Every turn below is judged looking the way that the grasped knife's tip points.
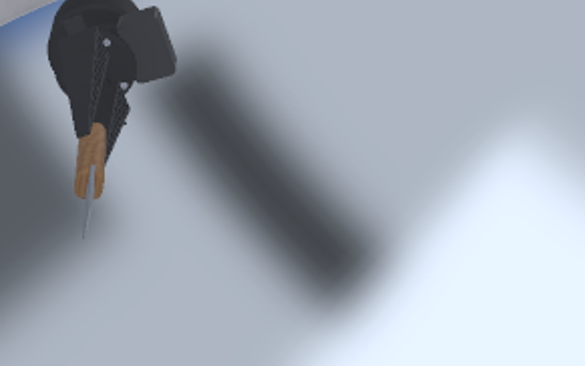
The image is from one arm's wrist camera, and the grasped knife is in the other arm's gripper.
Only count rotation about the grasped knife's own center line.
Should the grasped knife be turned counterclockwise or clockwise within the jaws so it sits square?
Clockwise
